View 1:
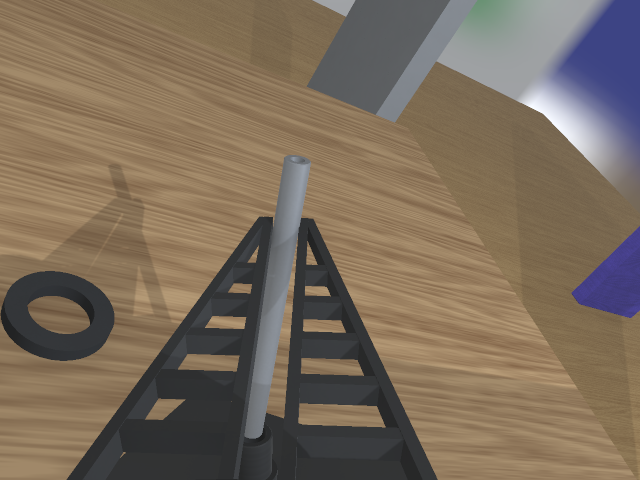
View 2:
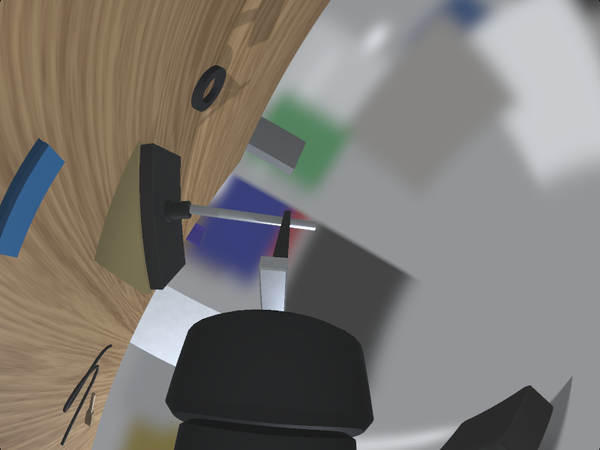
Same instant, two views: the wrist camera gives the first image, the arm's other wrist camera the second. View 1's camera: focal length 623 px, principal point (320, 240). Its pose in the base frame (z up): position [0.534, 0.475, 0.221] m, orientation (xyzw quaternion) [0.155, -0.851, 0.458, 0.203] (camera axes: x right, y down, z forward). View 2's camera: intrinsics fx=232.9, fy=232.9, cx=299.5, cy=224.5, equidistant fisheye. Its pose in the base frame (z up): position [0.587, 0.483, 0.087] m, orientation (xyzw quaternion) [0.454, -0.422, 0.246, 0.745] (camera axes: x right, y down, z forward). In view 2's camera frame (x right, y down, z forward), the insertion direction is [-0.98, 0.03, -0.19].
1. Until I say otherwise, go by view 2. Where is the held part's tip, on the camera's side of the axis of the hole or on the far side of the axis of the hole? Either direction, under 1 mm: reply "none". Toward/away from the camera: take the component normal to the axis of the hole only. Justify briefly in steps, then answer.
View 2: leading end at (190, 209), hole at (189, 209)
View 1: leading end at (251, 430), hole at (252, 433)
Let g be the gap along the axis, d the offset away from view 2's camera, and s the offset downward in view 2
s ≈ -0.5 mm
In view 2 it looks 0.9 mm out along the axis: 0.96 g + 0.28 d = 0.9
In view 1 it looks -0.2 mm across the axis (right is positive): 0.55 d + 0.83 s = -0.2
Solving: g = 0.8 mm, d = 0.4 mm
Answer: none

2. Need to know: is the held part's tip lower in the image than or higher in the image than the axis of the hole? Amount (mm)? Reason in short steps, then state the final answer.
Leading end at (190, 209), hole at (189, 209)
Gap along the axis ≈ 0.8 mm
Pushed straight in, it lands at (189, 209)
Its miss has a component of 0.6 px up in the image
Scale that way ≈ 1.2 px/mm
Offset = 0.6 / 1.2 = 0.5 mm
Answer: 0.5 mm higher

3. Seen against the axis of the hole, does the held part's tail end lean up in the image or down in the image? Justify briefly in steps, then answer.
Leading end at (190, 209)
50 mm back along its center line: (248, 217)
If it were straight, that would be at (249, 207)
The difference has a component of 9.9 px down in the image
At about 1.22 px/mm, that's 9.9 / 1.22 = 8.1 mm
Its tail end leans asin(8.1 / 50) = 9° that way, so its leading end points up in the image
Answer: down

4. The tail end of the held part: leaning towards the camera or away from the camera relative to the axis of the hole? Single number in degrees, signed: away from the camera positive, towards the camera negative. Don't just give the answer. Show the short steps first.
If it were straight, the held part would be seen about 74° from end-on
It's seen about 73° from end-on
Its tail end leans 74 - 73 = 1° towards the camera, so its leading end points away from the camera
Answer: -1
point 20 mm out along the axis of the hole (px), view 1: (252, 387)
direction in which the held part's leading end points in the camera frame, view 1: [-0.18, 0.88, 0.44]
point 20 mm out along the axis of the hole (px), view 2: (212, 208)
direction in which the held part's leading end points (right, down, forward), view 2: [-0.97, -0.13, -0.18]
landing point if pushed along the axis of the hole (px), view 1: (251, 432)

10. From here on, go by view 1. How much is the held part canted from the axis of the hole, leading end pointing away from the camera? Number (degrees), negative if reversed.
6
